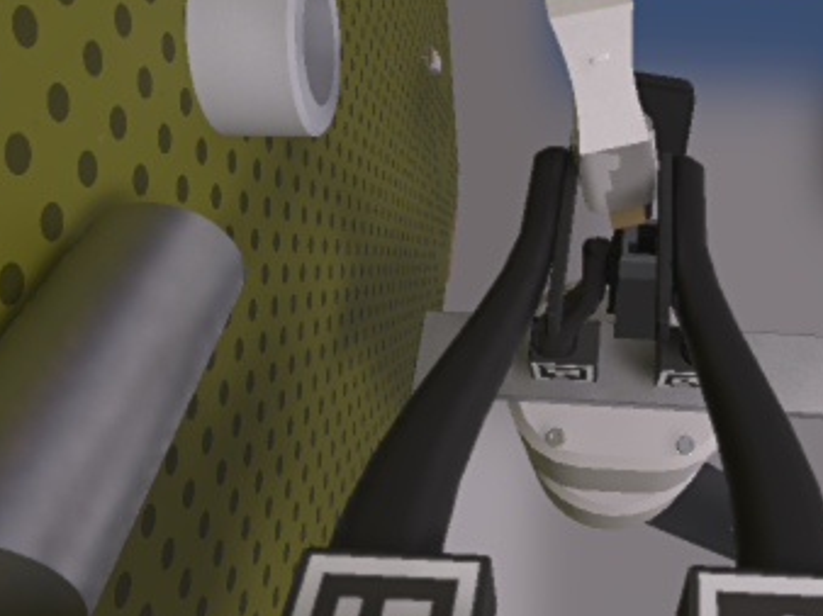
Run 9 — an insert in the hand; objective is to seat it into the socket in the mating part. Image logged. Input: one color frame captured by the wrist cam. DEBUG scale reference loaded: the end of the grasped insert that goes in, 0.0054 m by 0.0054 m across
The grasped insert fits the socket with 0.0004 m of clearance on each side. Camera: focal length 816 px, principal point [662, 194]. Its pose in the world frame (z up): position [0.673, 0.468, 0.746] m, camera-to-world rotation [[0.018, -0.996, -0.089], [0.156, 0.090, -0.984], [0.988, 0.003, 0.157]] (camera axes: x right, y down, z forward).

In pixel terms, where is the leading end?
[626, 213]

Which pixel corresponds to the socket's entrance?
[646, 238]

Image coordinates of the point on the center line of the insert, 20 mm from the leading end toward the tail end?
[610, 126]

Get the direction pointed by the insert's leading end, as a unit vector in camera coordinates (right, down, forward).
[0.08, 0.63, 0.77]

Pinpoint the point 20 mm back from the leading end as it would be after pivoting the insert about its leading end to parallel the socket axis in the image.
[633, 136]

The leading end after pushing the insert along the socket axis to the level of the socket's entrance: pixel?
[622, 251]

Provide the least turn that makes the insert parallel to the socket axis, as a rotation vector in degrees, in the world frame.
[7, -5, 6]

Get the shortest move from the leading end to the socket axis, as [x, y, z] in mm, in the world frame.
[1.9, -1.3, 4.3]

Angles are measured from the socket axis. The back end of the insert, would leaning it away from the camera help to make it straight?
No

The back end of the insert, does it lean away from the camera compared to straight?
Yes

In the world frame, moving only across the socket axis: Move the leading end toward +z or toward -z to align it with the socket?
+z

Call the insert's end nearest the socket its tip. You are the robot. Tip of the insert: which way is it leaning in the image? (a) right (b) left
a

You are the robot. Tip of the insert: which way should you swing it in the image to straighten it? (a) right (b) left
b

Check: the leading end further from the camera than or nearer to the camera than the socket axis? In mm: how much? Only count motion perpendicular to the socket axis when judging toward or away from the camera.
3 mm nearer

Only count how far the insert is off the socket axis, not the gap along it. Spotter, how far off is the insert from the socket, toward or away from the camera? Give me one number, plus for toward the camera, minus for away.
+3 mm

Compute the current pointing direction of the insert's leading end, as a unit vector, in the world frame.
[-0.70, -0.69, 0.20]
